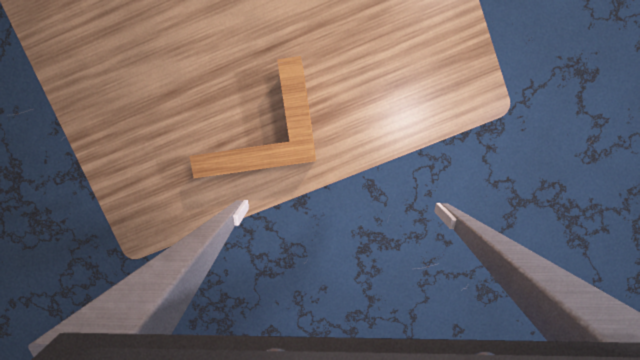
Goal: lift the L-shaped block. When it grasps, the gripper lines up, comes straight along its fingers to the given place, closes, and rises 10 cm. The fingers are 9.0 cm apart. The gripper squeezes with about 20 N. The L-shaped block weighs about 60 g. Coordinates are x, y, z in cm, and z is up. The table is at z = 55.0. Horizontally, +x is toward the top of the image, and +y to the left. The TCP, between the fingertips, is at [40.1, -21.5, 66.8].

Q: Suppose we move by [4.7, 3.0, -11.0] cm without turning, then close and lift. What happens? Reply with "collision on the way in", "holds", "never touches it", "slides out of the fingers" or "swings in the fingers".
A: holds

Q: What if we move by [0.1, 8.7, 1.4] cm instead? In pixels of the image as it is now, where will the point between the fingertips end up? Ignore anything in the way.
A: [141, 210]

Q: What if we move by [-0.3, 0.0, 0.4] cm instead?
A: [342, 214]

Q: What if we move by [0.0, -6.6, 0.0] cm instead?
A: [479, 205]

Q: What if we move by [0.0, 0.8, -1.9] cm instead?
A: [323, 198]
